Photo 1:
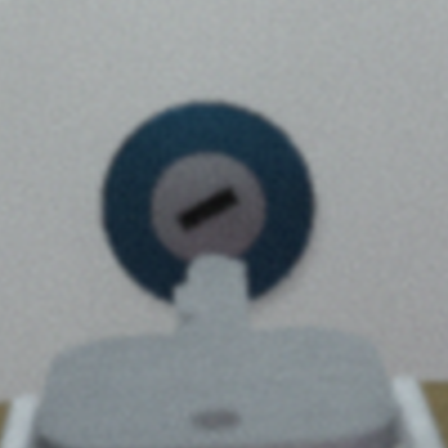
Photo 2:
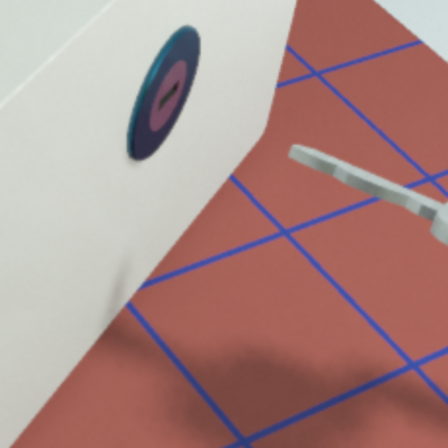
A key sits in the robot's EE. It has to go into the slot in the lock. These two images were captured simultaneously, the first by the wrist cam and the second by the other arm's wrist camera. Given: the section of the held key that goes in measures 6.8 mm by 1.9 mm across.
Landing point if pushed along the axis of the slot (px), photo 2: (168, 96)
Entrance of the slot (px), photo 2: (168, 95)
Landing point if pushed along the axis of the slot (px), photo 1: (208, 209)
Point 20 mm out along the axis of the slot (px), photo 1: (208, 256)

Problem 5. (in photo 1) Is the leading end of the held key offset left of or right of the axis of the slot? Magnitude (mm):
0.1 mm right
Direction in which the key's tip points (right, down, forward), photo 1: [0.00, -0.22, 0.98]
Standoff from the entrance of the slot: 23.1 mm

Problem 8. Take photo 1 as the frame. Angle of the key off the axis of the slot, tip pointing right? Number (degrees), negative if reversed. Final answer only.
-1
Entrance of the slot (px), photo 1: (207, 209)

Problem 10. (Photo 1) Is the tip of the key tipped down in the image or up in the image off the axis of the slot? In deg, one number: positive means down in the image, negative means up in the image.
0

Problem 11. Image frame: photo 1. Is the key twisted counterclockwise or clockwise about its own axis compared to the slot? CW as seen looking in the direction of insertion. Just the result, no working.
Clockwise

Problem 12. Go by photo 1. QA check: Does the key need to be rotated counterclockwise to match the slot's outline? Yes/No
Yes
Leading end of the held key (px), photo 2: (291, 150)
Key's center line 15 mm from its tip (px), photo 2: (375, 186)
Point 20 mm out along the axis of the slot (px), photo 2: (274, 142)
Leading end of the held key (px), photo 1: (208, 265)
